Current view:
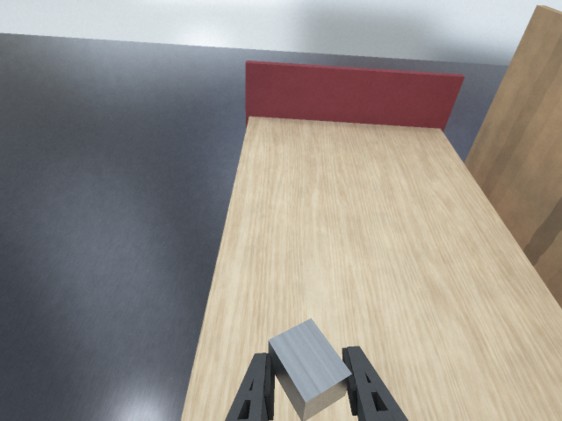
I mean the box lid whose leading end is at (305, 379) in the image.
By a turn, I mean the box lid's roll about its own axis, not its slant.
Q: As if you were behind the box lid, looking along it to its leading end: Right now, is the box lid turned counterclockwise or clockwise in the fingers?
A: counterclockwise

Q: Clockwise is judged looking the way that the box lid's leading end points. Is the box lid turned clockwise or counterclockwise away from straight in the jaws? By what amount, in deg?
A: counterclockwise, 29°
